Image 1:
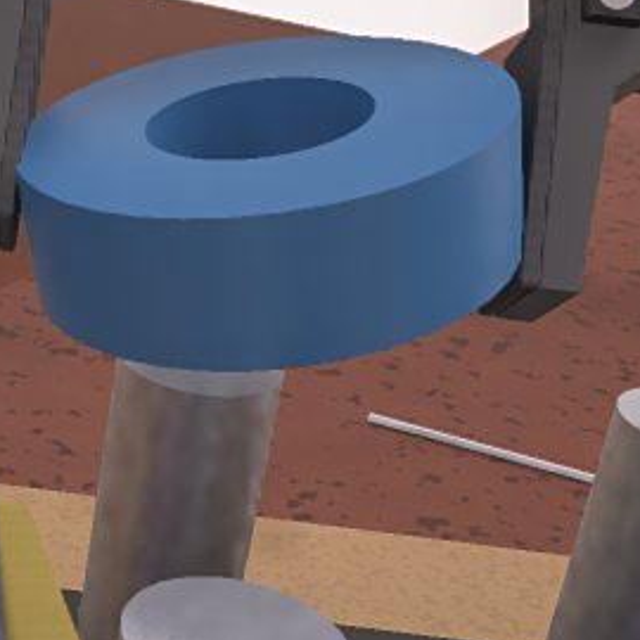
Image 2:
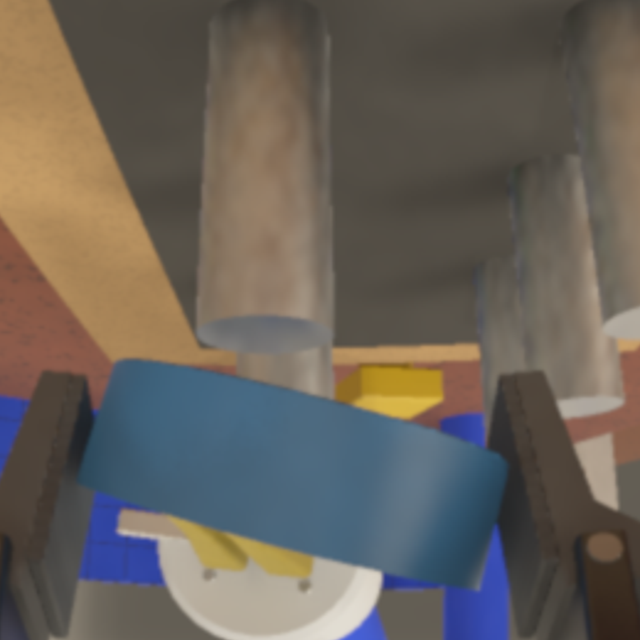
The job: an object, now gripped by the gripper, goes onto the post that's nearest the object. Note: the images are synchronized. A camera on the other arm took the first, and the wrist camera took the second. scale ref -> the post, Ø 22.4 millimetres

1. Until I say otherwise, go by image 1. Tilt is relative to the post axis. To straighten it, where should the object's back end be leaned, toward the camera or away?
It should be leaned away from the camera.
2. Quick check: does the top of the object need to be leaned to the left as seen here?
No.
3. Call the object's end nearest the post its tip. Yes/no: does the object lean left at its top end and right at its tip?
yes
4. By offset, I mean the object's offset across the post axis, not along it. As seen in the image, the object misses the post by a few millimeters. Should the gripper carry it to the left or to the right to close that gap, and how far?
To the left, 6.8 mm
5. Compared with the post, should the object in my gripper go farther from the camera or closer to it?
It should go closer to the camera.
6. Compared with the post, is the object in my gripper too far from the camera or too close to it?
It's too far from the camera.
